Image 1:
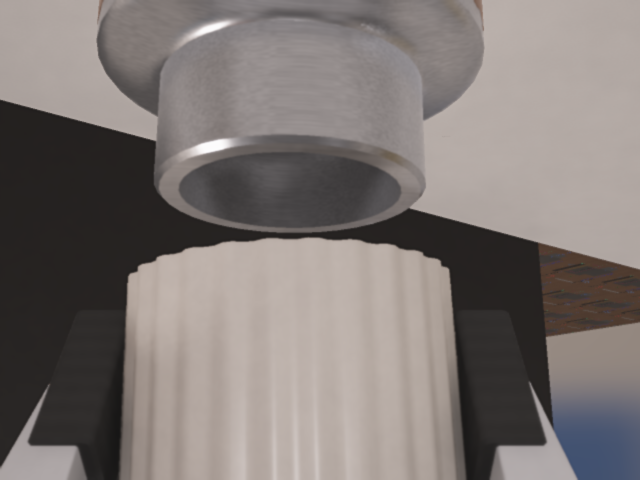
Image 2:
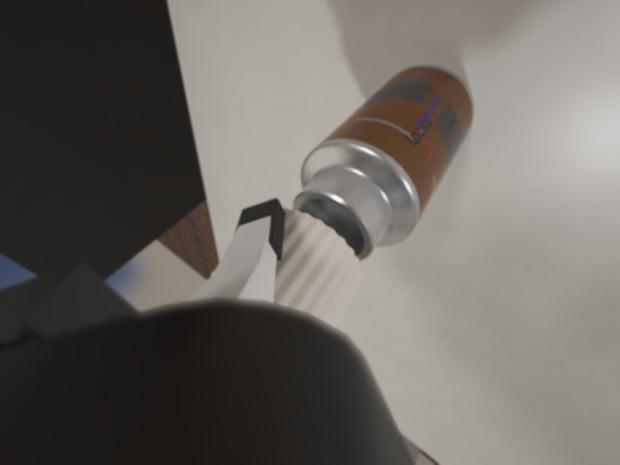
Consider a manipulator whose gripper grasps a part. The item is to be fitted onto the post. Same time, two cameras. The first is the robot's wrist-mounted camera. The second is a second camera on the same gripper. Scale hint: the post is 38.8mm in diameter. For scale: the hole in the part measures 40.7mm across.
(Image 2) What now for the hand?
It's lined up and straight, so slide it straight on.
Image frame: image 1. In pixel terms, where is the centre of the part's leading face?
[290, 285]
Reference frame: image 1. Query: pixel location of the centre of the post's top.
[290, 195]
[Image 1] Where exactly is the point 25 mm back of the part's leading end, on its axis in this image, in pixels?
[293, 471]
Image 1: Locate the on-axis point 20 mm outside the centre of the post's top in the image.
[289, 332]
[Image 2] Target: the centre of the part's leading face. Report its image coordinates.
[310, 251]
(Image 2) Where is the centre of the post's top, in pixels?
[329, 229]
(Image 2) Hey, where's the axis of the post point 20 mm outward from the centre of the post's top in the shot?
[301, 264]
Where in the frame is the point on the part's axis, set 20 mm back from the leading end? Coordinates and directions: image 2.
[280, 291]
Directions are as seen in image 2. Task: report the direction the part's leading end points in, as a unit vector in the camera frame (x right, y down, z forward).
[0.55, -0.67, 0.51]
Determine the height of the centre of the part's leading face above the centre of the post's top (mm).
13 mm
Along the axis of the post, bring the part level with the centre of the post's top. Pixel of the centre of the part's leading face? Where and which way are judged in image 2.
[328, 229]
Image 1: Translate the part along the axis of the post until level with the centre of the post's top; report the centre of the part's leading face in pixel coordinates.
[291, 196]
